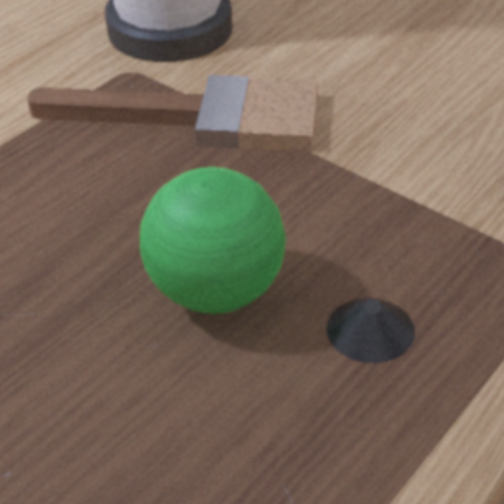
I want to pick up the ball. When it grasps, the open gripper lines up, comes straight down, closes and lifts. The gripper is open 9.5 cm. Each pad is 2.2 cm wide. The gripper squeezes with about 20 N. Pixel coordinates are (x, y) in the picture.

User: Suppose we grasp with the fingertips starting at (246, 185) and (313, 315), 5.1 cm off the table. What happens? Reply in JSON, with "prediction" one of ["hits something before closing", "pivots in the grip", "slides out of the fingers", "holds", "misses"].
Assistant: {"prediction": "hits something before closing"}
